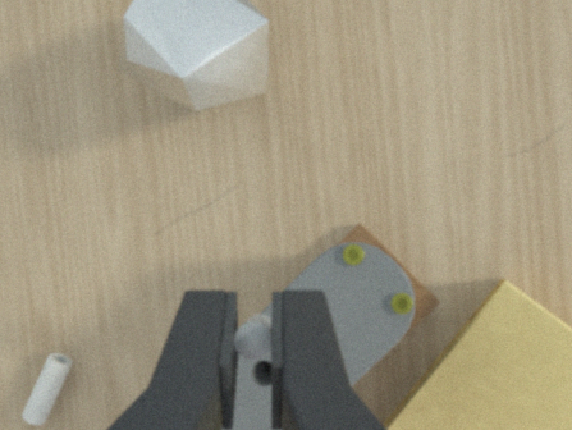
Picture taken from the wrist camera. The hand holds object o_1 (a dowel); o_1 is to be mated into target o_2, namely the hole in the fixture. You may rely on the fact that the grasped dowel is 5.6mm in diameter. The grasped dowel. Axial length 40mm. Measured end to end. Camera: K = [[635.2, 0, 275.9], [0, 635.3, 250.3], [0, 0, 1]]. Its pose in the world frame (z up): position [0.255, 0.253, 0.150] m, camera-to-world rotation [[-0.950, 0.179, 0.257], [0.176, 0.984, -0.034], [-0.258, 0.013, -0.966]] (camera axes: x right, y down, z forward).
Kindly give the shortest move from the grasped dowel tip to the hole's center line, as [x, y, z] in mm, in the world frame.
[2.8, 10.6, 1.0]
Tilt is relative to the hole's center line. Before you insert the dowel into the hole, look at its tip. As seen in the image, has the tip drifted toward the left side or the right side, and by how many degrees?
The left side, 10 degrees
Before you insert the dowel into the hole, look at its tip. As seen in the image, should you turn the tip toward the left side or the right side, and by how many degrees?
The right side, 10 degrees
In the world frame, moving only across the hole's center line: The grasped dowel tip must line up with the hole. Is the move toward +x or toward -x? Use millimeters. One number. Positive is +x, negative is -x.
+2.8
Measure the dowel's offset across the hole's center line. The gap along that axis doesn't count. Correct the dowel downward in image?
Yes
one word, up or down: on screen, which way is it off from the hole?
up
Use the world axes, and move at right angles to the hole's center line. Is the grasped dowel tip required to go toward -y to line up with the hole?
no
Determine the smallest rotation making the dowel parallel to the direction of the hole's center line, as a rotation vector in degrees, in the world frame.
[2, 10, 1]
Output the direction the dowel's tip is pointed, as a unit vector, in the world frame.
[0.27, 0.03, -0.96]
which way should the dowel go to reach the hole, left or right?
left
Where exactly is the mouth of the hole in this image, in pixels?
(263, 373)
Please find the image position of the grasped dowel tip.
(259, 326)
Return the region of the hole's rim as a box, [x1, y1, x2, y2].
[251, 360, 276, 386]
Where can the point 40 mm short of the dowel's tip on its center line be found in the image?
(253, 340)
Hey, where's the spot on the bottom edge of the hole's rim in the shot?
(263, 386)
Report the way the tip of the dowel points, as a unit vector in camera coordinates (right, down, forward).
[0.00, 0.07, 1.00]
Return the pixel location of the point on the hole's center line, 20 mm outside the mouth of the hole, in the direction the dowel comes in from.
(243, 385)
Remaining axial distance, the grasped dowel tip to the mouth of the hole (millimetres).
Hard to tell when looking along the axis: probably 3 to 19 mm. A side view would help.
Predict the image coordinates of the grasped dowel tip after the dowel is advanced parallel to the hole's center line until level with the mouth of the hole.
(268, 324)
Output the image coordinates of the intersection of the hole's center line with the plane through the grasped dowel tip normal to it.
(255, 378)
